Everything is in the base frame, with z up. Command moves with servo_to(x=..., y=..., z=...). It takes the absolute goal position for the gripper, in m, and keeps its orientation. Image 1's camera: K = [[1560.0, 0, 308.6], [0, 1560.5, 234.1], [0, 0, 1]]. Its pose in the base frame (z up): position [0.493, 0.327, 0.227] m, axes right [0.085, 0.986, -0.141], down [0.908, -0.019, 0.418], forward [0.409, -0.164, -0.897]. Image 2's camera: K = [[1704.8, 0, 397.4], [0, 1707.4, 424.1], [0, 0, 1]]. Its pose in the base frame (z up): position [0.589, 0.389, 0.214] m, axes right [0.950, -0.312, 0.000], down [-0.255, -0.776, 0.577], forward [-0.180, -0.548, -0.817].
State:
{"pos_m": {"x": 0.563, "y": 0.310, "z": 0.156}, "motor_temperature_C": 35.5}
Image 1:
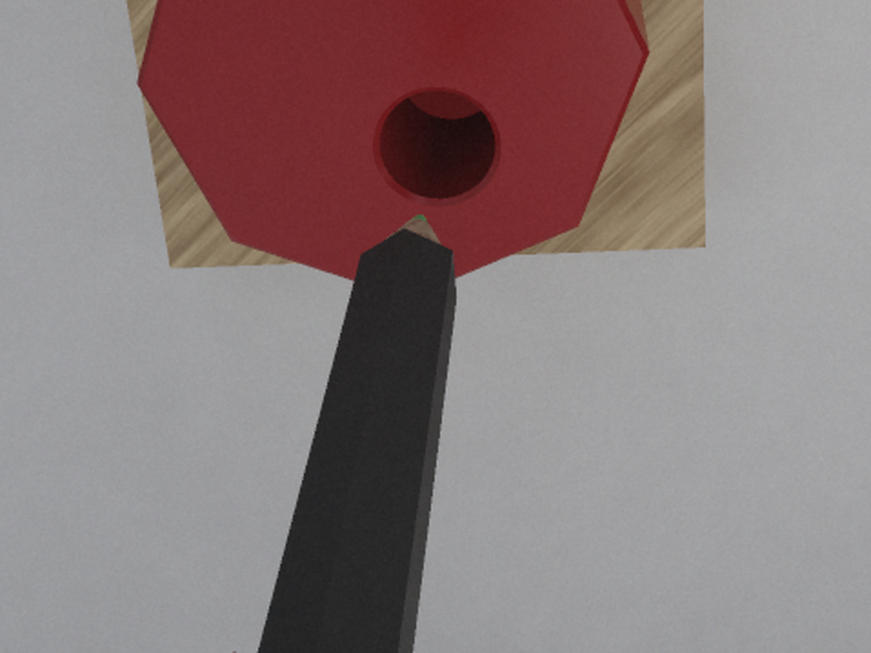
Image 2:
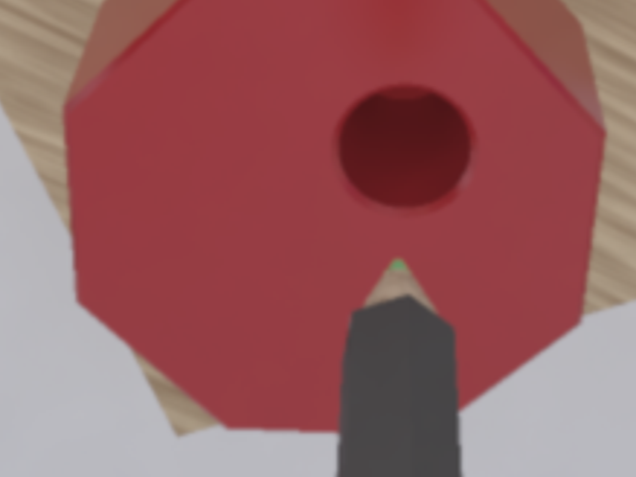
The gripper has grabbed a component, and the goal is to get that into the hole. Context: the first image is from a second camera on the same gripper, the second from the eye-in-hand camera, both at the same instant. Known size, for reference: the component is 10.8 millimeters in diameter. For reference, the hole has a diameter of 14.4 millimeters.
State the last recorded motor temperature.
35.5 C
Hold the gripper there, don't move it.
servo_to(x=0.563, y=0.310, z=0.156)
